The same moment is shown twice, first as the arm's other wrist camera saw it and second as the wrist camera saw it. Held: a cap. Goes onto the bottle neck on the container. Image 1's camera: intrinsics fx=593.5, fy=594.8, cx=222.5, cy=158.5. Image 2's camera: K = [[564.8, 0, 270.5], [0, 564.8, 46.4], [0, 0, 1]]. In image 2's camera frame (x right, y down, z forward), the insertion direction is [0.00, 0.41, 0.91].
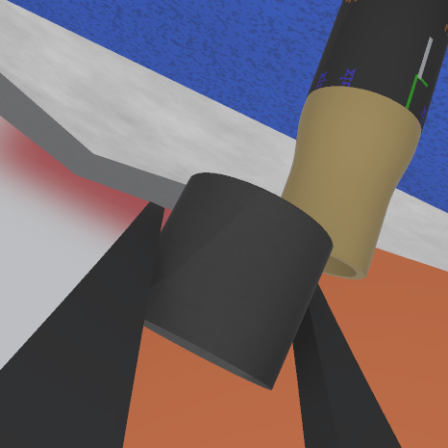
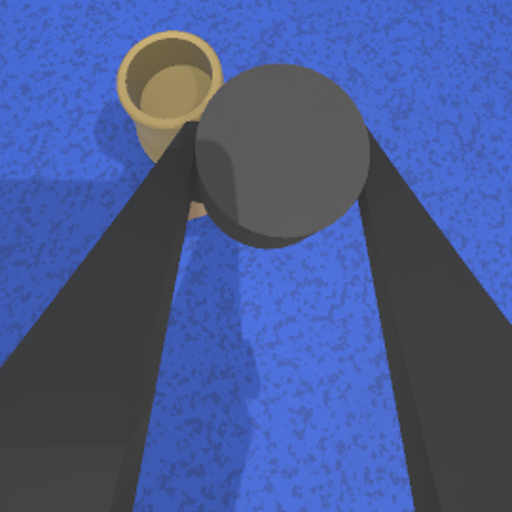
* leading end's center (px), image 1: (259, 214)
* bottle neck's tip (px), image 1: (314, 260)
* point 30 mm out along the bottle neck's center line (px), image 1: (273, 383)
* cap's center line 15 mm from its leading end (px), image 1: (226, 283)
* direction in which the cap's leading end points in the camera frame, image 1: [0.44, -0.83, 0.34]
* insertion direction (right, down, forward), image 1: [0.36, -0.88, 0.30]
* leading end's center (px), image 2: (268, 175)
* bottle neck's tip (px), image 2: (169, 77)
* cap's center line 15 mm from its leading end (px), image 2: (275, 161)
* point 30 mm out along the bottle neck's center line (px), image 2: (144, 20)
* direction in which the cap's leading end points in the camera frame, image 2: [-0.10, 0.40, 0.91]
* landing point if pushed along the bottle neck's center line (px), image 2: (268, 176)
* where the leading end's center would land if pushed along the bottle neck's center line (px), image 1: (262, 206)
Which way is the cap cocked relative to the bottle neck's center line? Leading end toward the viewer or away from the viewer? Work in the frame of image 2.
away
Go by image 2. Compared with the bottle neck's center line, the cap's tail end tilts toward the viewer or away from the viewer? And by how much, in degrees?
toward, 3 degrees
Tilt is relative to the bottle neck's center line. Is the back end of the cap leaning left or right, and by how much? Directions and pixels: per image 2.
Right, 5°
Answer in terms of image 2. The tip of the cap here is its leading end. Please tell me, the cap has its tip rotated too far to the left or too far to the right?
Too far to the left.
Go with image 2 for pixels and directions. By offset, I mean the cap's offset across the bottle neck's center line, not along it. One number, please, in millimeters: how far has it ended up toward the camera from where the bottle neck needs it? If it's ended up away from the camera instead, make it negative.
+30.1 mm
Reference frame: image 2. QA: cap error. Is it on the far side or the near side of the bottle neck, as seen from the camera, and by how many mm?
Near side, 30.1 mm
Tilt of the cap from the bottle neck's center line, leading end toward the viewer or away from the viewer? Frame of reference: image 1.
away
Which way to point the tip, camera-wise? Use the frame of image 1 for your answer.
Toward the camera.
